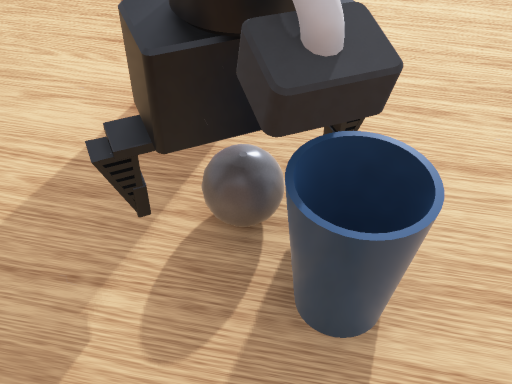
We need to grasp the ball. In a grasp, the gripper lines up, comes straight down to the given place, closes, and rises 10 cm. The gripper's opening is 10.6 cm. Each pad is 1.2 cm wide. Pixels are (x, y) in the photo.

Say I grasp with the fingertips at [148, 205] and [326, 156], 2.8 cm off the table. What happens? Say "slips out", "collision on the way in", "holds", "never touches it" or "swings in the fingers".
holds
